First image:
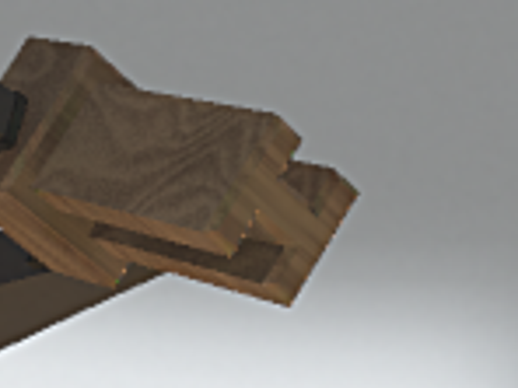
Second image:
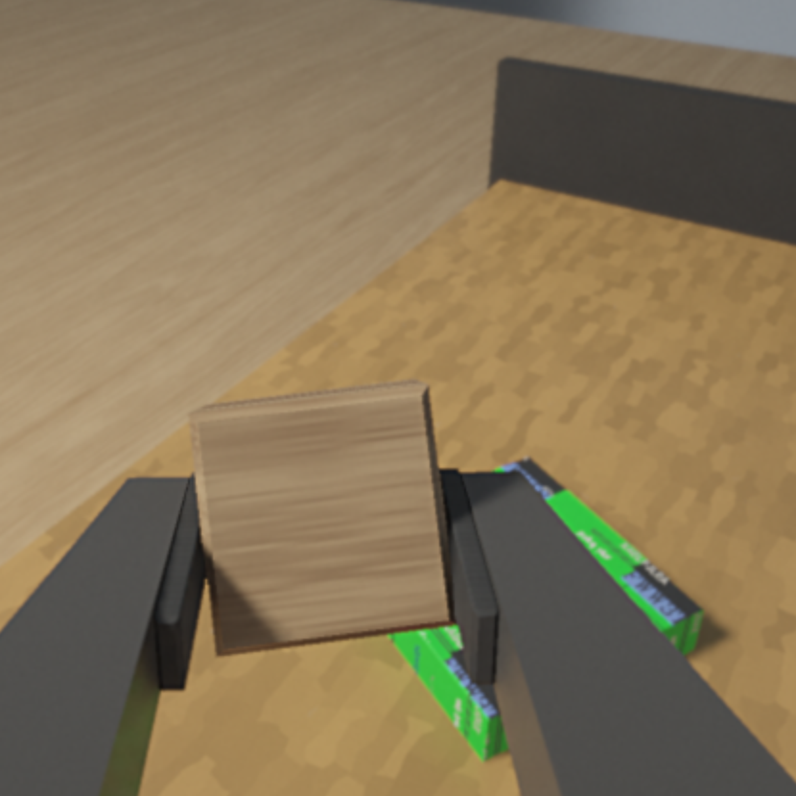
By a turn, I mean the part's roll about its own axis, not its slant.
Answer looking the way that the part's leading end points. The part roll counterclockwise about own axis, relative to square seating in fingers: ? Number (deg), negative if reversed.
6
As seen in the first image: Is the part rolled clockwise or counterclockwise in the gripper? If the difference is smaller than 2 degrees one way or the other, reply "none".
Clockwise
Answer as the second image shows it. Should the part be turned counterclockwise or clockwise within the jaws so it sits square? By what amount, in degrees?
6 degrees clockwise
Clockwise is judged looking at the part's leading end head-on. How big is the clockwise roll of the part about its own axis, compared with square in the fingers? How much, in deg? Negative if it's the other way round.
6
